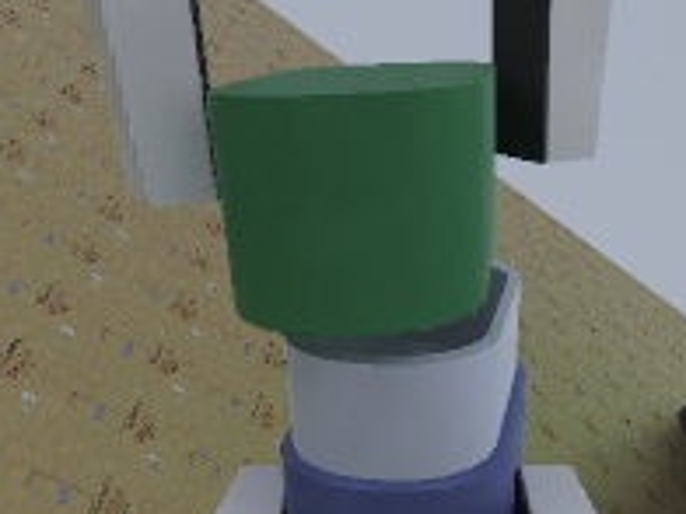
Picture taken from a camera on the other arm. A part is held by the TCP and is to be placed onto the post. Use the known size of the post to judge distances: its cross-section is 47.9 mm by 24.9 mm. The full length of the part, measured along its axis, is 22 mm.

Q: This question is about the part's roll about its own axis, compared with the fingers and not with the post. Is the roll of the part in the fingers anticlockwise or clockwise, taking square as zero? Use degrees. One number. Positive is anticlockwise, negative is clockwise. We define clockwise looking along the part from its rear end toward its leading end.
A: -31

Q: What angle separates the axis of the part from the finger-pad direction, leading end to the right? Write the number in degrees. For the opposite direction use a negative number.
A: 0

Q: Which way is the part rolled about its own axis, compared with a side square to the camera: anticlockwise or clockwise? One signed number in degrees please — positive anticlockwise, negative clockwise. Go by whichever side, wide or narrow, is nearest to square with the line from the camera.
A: -10

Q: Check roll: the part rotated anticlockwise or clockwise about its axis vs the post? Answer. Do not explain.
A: anticlockwise

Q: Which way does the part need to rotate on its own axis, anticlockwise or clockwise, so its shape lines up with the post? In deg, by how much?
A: 4 degrees clockwise
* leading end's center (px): (378,272)
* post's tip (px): (413,299)
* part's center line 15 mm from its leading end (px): (370,145)
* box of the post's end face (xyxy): [286, 253, 519, 365]
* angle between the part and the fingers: 0 degrees
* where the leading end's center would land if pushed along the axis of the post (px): (378,299)
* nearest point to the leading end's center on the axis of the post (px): (413,272)
